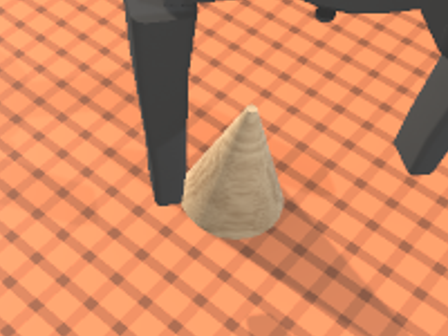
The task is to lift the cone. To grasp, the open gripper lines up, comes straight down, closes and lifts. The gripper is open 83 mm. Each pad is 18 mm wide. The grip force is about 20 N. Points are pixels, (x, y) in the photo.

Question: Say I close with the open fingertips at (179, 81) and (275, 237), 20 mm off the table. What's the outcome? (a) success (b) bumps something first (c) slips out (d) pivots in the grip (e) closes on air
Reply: a
